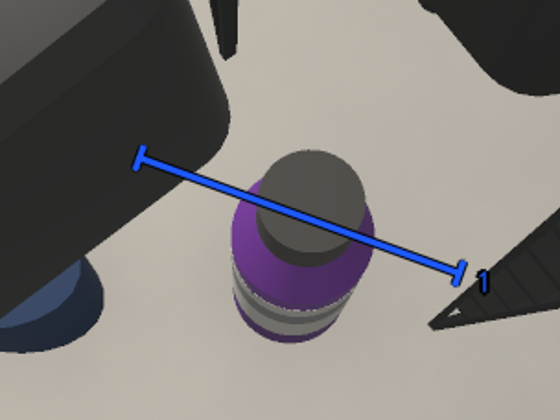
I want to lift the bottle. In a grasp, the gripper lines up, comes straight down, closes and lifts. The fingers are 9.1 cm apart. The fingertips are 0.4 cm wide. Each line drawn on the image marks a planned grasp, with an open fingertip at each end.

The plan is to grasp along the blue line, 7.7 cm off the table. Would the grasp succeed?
Yes
